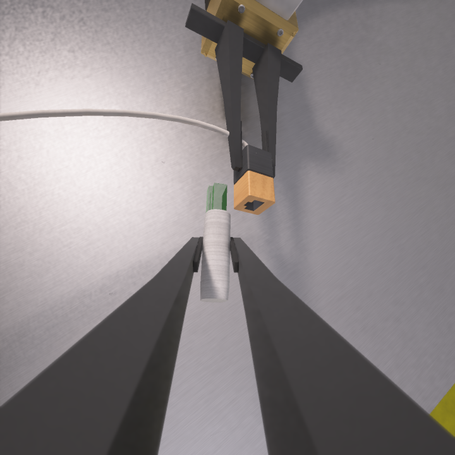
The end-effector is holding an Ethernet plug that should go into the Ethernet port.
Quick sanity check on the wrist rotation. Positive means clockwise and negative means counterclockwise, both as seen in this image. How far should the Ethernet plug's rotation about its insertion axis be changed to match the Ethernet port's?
13°
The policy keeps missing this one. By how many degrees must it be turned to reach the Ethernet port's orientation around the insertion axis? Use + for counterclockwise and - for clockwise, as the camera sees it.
-13°
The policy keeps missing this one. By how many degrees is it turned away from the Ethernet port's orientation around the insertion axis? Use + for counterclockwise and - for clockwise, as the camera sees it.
13°
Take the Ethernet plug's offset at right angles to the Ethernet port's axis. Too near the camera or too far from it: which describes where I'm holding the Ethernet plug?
Too near the camera.
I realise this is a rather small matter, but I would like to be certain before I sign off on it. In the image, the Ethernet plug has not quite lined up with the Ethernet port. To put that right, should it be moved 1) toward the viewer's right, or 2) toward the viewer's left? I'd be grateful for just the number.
1
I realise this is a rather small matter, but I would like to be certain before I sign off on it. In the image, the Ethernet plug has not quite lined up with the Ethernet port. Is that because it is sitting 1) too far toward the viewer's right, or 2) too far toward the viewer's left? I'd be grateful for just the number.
2
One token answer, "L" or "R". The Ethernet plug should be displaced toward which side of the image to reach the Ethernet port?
R
